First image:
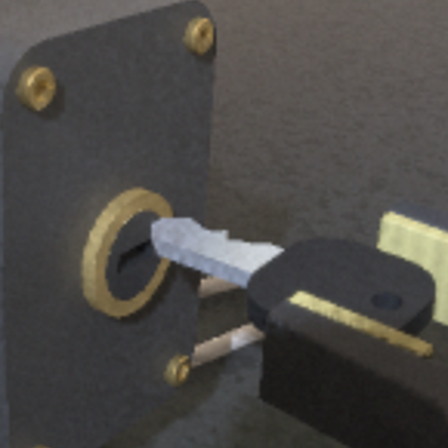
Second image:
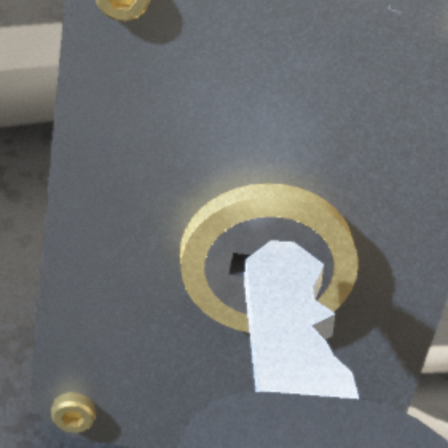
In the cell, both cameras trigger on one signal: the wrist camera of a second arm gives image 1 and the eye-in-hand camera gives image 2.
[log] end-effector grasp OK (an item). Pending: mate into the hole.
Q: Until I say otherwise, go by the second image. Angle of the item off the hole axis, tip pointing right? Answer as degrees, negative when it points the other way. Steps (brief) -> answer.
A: Tip at (281, 251)
20 mm back along its center line: (311, 425)
If it were straight, that would be at (317, 432)
The difference has a component of 5.1 px left
At about 13.24 px/mm, that's 5.1 / 13.24 = 0.4 mm
Its tail end leans asin(0.4 / 20) = 1° that way, so its tip points right
So: +1

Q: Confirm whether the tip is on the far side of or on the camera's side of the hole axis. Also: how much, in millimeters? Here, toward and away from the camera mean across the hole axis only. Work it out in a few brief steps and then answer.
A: The second image: tip at (281, 251), hole at (268, 268)
The first image: tip at (157, 229), hole at (135, 255)
Let g be the gap along the axis, d the offset away from the second image's camera, and s the offset to the right in the second image
s ≈ 1.6 mm
In the second image it looks -1.4 mm out along the axis: 0.68 g + 0.74 d - 0.01 s = -1.4
In the first image it looks -4.5 mm across the axis (down is positive): 0.63 d - 0.78 s = -4.5
Solving: g = 3.6 mm, d = -5.2 mm
So: camera's side, 5.2 mm

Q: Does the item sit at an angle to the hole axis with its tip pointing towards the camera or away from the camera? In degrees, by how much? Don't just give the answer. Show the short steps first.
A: If it were straight, the item would be seen about 42° from end-on
It's seen about 39° from end-on
Its tail end leans 42 - 39 = 3° towards the camera, so its tip points away from the camera
So: away, 3°

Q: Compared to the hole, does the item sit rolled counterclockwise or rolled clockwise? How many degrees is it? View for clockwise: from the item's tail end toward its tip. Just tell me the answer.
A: counterclockwise, 6°
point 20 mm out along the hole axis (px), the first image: (255, 302)
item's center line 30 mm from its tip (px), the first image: (347, 298)
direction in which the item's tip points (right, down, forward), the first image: [-0.70, -0.37, 0.61]
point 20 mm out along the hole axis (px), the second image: (298, 438)
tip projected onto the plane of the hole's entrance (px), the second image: (276, 227)
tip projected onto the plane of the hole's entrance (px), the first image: (136, 221)
